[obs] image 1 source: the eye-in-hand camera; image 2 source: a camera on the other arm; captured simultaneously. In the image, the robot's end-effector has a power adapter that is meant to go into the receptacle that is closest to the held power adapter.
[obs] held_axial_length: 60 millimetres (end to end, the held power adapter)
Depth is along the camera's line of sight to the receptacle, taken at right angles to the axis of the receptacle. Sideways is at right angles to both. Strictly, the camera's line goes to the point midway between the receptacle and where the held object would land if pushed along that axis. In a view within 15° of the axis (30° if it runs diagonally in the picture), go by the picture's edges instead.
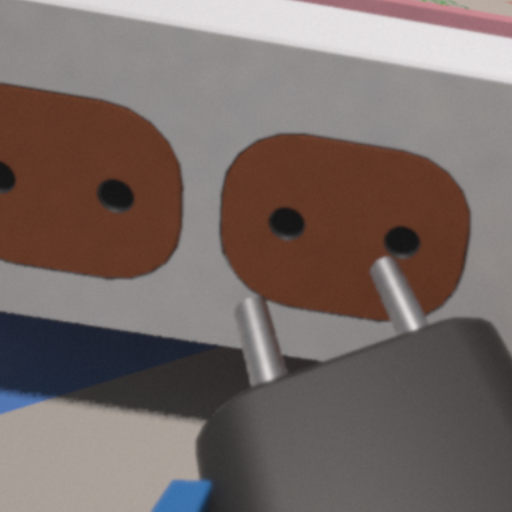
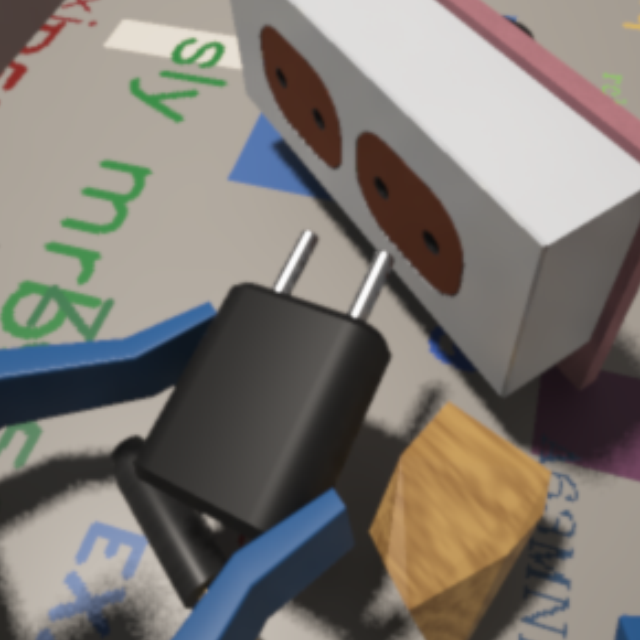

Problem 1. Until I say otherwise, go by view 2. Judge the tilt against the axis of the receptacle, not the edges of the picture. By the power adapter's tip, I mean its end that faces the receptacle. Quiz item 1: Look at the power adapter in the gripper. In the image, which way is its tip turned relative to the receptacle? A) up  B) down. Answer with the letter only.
A

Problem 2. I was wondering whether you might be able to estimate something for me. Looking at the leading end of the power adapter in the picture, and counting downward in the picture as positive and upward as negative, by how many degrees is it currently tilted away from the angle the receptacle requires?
-32°

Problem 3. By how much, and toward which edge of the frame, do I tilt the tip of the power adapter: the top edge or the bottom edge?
32° toward the bottom edge

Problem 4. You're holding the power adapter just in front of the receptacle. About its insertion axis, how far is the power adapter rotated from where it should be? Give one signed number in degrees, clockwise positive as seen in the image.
-9°

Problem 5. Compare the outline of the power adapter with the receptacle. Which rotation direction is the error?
Counterclockwise

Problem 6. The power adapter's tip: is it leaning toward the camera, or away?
away

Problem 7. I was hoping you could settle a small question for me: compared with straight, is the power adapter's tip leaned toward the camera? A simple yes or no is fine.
No

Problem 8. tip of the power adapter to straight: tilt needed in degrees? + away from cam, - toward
-7°
